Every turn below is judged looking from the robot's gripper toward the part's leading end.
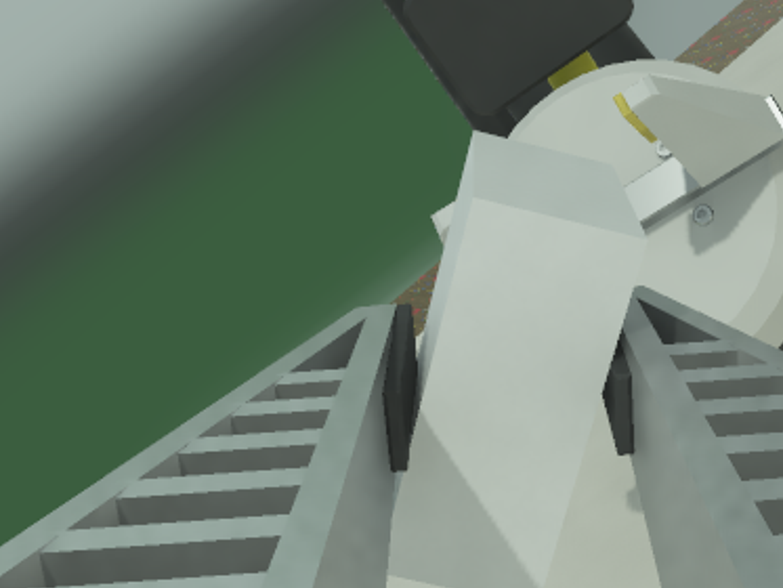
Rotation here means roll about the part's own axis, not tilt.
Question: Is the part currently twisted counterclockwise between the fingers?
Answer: no
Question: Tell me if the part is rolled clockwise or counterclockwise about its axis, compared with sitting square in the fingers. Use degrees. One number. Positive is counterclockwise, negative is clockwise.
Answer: -18
